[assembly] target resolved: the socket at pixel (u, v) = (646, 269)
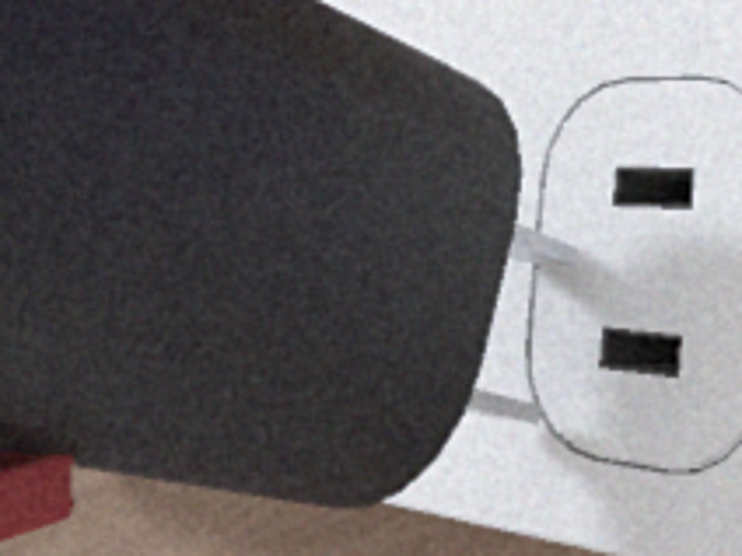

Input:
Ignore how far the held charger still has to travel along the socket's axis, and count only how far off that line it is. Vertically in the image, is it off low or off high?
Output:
Low

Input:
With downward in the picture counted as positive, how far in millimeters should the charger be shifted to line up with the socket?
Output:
-5.4 mm

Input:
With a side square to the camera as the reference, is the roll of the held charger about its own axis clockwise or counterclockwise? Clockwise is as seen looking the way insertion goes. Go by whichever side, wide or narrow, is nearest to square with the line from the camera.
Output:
counterclockwise

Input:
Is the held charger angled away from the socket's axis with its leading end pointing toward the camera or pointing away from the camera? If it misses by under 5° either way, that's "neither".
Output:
neither

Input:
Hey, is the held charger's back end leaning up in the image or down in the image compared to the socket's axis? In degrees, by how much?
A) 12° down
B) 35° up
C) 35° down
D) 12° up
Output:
D

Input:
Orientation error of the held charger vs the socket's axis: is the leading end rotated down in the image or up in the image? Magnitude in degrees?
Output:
down, 12°

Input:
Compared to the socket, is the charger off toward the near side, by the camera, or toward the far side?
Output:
Toward the far side, 10.1 mm.

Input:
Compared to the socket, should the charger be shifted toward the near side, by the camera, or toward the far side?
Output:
Toward the near side, 10.1 mm.

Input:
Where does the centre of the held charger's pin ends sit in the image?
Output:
(533, 333)

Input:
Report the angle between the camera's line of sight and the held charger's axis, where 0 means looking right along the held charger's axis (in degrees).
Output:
45°

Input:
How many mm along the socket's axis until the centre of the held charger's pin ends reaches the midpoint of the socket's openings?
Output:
1.5 mm

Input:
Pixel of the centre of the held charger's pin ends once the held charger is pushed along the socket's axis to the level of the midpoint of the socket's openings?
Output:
(546, 333)
